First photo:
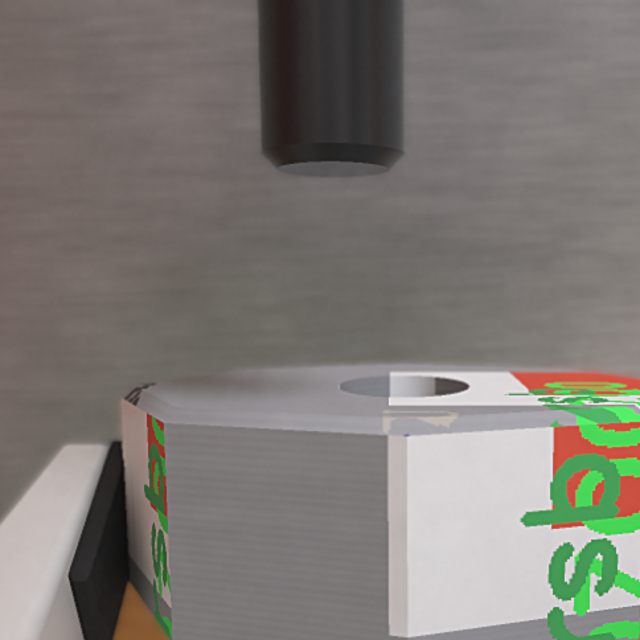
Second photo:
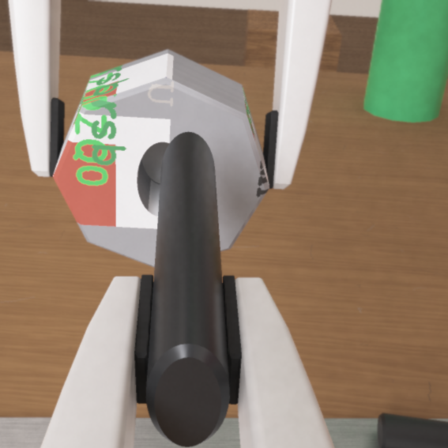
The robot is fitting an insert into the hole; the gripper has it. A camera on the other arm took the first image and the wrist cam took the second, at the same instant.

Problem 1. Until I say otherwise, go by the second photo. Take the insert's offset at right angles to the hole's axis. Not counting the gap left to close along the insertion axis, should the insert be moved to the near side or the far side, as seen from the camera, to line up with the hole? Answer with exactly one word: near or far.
far
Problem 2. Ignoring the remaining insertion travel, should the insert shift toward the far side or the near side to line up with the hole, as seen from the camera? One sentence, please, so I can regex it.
It should shift toward the far side.
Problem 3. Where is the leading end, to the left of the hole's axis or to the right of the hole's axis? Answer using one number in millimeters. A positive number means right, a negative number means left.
6
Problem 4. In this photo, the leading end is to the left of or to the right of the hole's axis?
right
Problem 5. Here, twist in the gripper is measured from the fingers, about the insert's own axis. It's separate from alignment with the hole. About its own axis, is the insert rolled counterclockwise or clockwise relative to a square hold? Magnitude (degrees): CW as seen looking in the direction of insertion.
0°
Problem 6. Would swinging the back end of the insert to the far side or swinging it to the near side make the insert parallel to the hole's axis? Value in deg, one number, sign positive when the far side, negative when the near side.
1
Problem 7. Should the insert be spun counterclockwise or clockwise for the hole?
Clockwise
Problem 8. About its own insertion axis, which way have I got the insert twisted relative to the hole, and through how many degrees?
Counterclockwise, through 3 degrees.
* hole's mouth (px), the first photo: (404, 385)
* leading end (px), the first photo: (333, 170)
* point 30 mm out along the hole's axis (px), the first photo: (402, 44)
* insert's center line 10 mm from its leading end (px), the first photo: (331, 36)
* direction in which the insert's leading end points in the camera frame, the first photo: [0.00, 0.98, 0.18]
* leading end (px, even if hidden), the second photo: (188, 173)
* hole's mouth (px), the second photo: (161, 180)
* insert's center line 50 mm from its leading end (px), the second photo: (187, 332)
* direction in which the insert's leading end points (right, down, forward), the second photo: [0.00, -0.60, 0.80]
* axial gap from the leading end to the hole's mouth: 18 mm
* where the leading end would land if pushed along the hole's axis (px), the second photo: (188, 134)
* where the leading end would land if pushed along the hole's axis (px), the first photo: (336, 400)
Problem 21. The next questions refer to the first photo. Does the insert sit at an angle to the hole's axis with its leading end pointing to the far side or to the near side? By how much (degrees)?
far side, 1°
